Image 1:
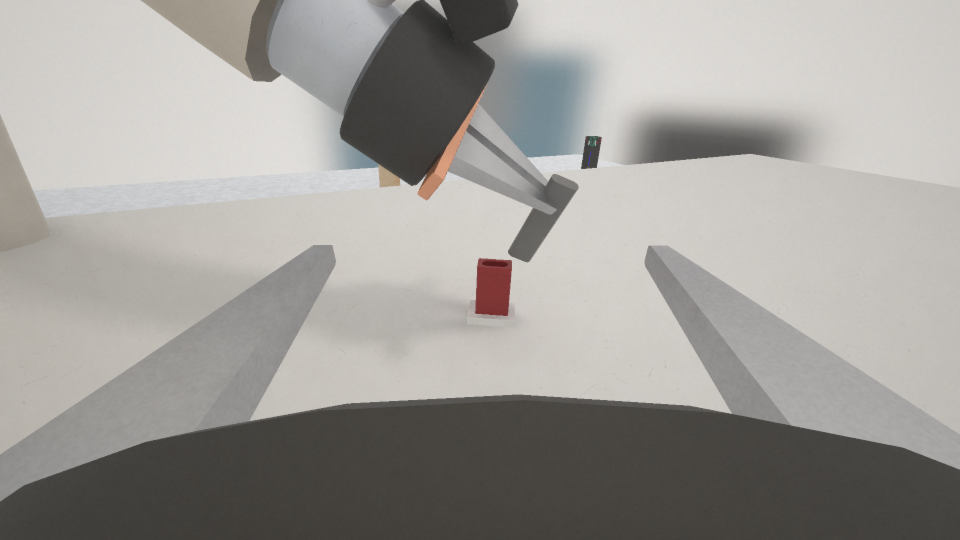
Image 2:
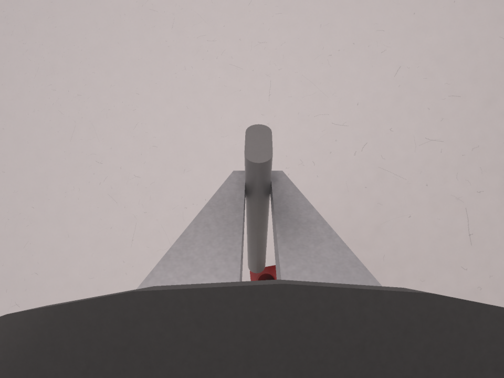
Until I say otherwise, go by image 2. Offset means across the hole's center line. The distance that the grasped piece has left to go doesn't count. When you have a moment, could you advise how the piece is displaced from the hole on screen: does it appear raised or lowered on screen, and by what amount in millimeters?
Raised, 15.8 mm
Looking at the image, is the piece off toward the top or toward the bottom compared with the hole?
It's off toward the top of the image.
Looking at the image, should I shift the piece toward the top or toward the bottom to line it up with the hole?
Shift it toward the bottom of the image.
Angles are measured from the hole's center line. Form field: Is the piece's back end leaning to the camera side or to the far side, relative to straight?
The back end leans 18° to the camera side.
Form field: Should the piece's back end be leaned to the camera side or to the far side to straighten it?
The back end should be leaned 18° to the far side.
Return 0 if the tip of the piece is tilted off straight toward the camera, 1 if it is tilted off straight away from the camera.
1
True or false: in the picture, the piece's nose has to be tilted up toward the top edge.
True
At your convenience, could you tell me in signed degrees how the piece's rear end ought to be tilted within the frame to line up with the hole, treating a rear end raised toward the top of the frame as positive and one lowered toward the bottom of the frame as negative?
-25°
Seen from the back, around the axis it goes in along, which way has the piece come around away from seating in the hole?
Clockwise
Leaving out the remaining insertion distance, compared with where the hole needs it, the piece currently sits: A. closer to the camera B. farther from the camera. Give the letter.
B
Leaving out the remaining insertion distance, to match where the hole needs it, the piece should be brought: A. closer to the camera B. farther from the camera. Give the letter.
A
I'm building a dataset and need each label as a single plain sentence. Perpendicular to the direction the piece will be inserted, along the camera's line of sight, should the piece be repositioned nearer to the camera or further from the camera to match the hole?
It should be repositioned nearer to the camera.
